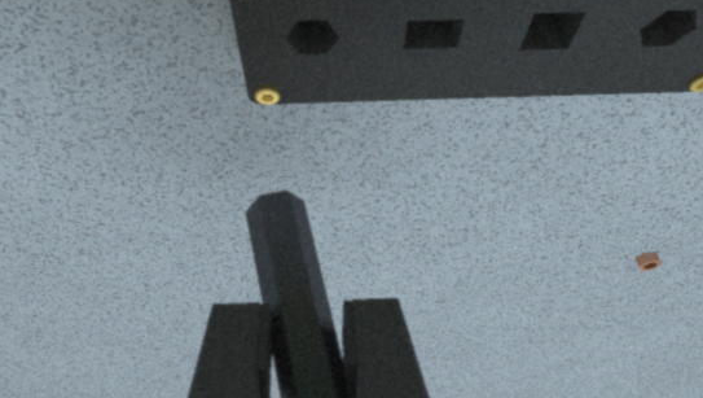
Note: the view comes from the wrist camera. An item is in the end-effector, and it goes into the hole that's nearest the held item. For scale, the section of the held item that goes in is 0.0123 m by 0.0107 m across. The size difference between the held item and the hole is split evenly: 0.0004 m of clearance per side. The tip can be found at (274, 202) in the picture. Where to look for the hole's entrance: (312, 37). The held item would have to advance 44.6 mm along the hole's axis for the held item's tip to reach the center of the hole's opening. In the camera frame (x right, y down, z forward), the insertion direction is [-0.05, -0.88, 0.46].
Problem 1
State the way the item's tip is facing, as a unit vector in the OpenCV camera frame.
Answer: [-0.24, -0.86, 0.45]

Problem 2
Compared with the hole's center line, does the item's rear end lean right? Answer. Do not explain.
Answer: Yes

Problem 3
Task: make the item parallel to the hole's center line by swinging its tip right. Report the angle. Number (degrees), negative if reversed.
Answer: 10.9

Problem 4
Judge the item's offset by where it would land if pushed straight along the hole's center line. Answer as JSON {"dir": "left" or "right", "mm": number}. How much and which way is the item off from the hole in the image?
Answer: {"dir": "left", "mm": 9}

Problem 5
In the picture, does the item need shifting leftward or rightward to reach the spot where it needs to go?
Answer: It needs shifting rightward.

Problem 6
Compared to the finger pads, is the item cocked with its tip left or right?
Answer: Left

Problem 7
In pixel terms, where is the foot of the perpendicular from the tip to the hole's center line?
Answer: (318, 201)

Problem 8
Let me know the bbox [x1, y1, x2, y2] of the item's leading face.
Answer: [250, 190, 297, 214]

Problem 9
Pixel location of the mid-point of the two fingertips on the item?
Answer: (306, 320)

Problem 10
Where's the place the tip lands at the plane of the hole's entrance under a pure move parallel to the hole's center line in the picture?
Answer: (274, 38)

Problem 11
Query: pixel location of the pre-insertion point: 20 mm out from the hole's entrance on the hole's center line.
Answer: (315, 105)

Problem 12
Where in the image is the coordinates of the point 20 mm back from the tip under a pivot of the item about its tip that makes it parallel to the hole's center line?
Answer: (273, 296)
